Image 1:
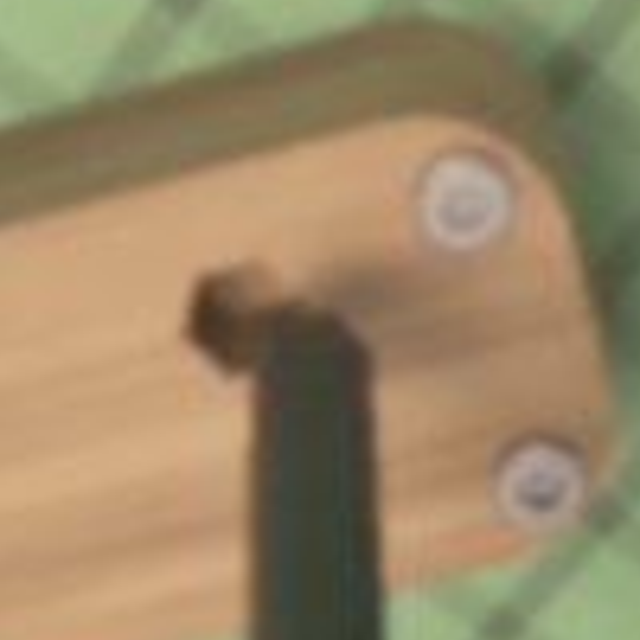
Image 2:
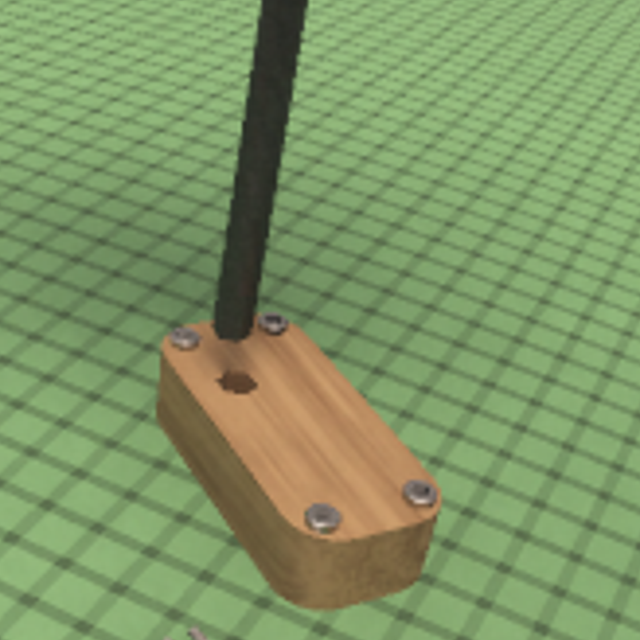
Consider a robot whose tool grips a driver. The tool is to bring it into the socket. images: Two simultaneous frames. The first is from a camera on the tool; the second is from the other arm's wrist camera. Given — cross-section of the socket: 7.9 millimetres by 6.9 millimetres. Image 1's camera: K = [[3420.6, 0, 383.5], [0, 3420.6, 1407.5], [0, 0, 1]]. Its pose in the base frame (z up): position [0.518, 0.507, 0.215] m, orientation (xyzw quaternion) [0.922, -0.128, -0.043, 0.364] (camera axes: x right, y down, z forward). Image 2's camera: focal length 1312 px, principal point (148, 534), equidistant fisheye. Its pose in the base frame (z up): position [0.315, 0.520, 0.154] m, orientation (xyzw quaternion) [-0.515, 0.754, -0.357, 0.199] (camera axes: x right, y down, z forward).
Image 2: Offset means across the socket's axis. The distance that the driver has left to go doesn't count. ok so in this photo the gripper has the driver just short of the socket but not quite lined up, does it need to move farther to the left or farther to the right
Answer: farther to the right
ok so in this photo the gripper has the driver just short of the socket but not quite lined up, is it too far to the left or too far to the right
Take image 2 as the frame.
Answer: too far to the left
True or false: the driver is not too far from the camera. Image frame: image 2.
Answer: False
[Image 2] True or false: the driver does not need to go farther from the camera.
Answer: True
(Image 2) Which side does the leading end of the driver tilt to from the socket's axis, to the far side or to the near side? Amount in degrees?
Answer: near side, 1°
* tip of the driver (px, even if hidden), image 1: (310, 360)
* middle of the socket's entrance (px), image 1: (244, 321)
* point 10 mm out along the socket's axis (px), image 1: (241, 397)
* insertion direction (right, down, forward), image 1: [-0.01, -0.68, 0.73]
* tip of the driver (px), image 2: (231, 333)
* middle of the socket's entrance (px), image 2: (237, 381)
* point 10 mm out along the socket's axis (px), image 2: (243, 336)
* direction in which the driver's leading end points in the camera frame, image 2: [-0.10, 0.75, 0.65]
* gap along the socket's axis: 8 mm
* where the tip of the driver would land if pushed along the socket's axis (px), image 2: (226, 369)
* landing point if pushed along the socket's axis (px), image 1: (311, 299)
